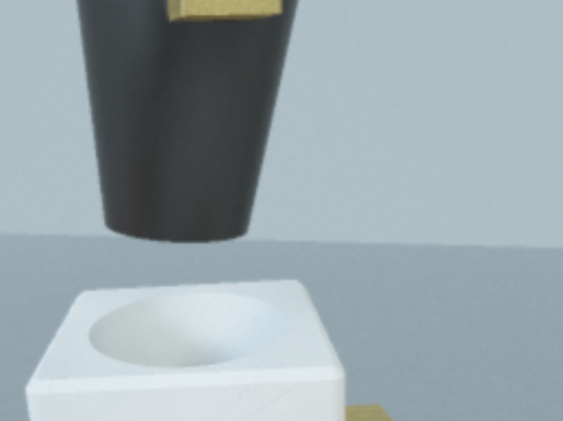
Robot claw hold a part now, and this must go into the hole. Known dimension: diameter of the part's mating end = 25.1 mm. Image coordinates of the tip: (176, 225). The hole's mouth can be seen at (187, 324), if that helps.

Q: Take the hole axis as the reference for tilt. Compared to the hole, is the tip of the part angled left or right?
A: Left.

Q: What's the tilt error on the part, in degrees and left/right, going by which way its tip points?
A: 6° left

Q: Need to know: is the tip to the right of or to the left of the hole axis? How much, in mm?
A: Left, 0.8 mm

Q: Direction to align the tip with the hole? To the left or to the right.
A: Right

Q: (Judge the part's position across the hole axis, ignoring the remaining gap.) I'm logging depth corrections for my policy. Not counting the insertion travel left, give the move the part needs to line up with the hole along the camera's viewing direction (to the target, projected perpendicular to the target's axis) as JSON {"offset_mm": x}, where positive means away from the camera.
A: {"offset_mm": 2.7}

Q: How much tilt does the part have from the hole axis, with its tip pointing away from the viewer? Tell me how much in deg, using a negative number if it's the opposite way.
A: 0

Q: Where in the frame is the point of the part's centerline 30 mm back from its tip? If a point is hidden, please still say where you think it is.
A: (184, 46)

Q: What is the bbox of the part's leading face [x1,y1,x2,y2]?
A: [104, 211, 248, 243]

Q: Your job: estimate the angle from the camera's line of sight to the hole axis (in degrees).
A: 69°

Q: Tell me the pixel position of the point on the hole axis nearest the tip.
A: (180, 221)
